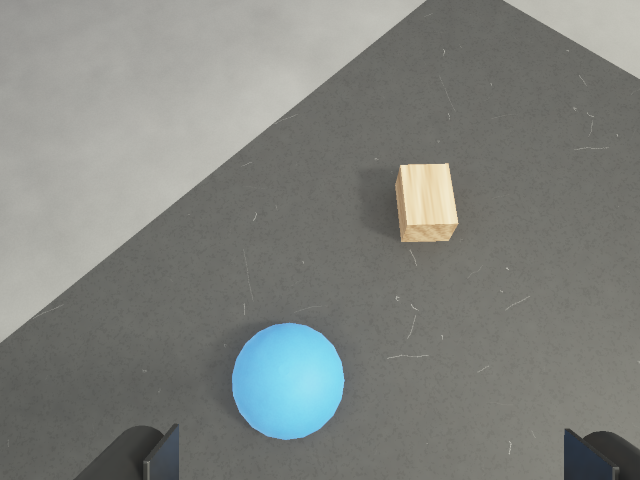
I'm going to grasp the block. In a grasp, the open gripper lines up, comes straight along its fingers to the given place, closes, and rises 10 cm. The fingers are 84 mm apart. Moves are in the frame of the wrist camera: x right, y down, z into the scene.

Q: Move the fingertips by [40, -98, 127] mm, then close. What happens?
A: The fingers miss it, and close on air.

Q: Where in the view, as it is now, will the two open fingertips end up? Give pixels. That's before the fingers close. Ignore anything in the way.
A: [339, 138] and [513, 139]

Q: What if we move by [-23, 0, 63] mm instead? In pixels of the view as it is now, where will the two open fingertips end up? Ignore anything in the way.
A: [167, 377] and [406, 379]

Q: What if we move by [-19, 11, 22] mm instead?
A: [133, 462] and [449, 466]

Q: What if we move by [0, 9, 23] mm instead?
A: [204, 454] and [518, 458]

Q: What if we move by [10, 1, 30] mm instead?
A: [247, 415] and [546, 419]
